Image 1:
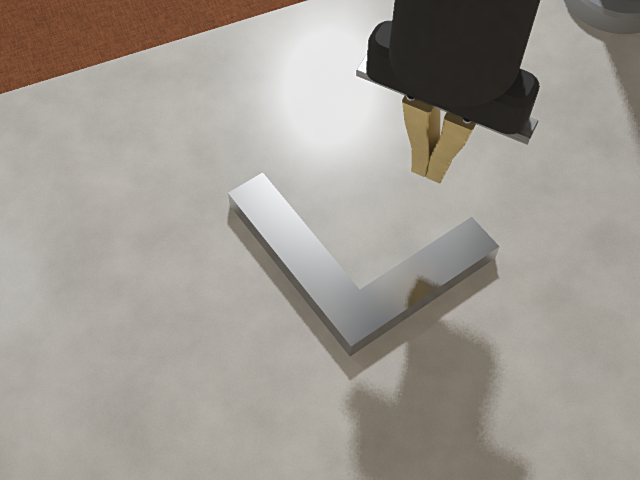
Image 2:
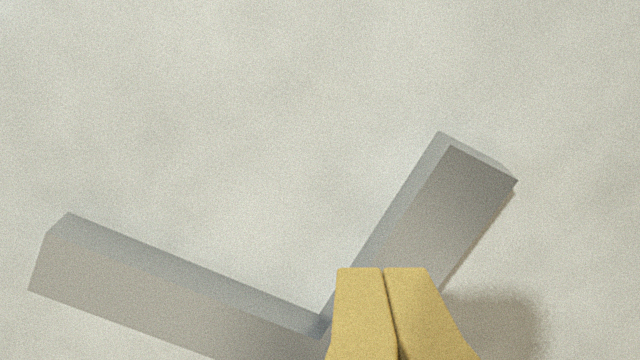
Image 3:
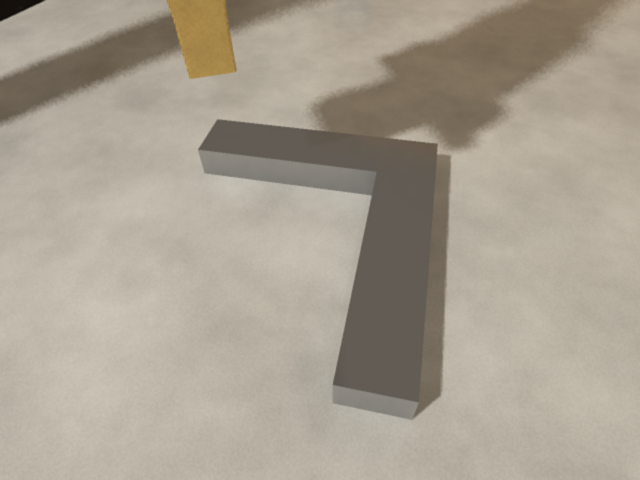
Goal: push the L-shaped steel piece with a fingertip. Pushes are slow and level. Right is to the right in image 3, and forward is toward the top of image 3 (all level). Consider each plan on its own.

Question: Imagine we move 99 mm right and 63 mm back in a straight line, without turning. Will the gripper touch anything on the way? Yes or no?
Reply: No

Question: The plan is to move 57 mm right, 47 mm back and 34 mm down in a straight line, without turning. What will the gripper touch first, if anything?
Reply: Nothing

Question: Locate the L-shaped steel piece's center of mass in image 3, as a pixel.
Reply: (348, 206)

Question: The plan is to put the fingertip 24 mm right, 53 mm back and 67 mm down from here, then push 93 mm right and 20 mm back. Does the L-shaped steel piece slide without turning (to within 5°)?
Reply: No

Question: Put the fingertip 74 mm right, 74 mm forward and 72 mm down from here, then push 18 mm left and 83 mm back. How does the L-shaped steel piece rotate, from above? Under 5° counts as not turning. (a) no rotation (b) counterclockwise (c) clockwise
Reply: a

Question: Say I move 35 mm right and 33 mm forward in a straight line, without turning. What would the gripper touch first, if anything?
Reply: Nothing
